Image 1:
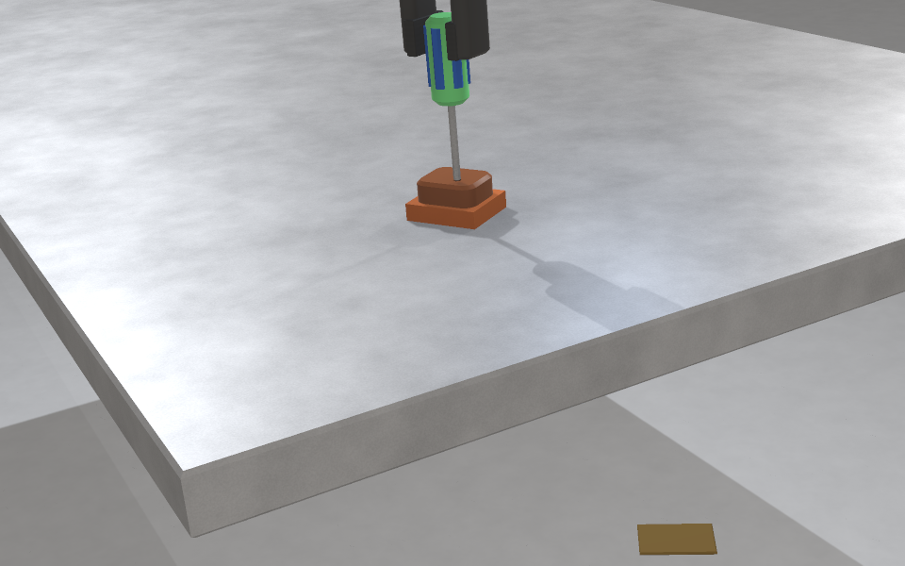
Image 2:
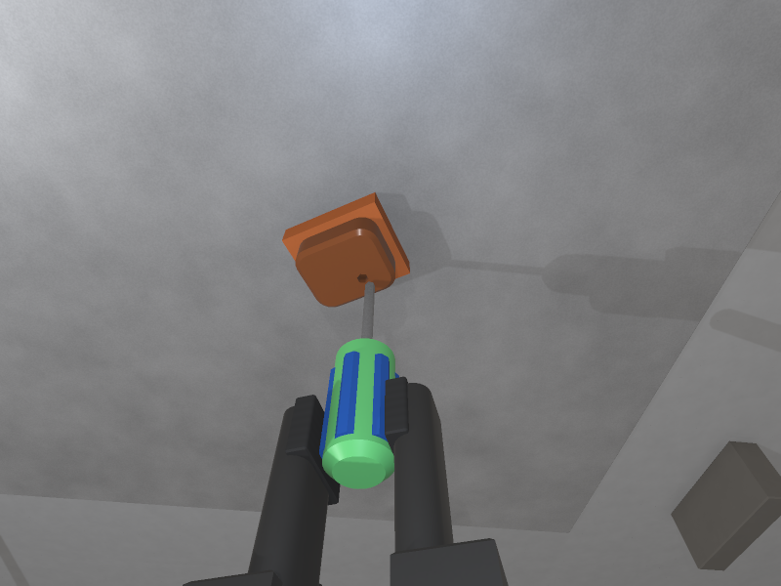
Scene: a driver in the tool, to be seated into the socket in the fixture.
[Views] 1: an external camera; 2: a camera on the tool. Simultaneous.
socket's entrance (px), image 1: (457, 180)
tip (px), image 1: (457, 179)
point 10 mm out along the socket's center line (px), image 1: (456, 162)
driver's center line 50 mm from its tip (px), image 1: (450, 90)
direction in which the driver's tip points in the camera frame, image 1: [0.08, 0.92, 0.39]
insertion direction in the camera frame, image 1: [0.07, 0.92, 0.39]
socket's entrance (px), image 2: (362, 278)
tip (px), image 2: (370, 285)
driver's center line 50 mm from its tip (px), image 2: (365, 368)
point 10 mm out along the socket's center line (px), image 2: (361, 292)
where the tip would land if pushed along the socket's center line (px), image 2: (370, 283)
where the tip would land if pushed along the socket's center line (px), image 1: (457, 182)
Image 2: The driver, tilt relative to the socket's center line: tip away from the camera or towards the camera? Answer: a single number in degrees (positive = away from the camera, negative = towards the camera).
-0.2
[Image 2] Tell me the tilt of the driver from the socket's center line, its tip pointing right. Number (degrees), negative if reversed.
0.3
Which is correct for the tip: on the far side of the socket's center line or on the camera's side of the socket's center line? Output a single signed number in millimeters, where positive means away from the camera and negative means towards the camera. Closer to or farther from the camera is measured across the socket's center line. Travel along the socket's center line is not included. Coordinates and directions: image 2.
2.1
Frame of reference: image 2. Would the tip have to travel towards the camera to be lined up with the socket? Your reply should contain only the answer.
yes
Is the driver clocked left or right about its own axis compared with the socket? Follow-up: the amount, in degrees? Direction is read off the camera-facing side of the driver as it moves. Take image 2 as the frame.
Hard to tell from this view: probably between 5.0° right and 33.0° right. A closer look or another angle would help.
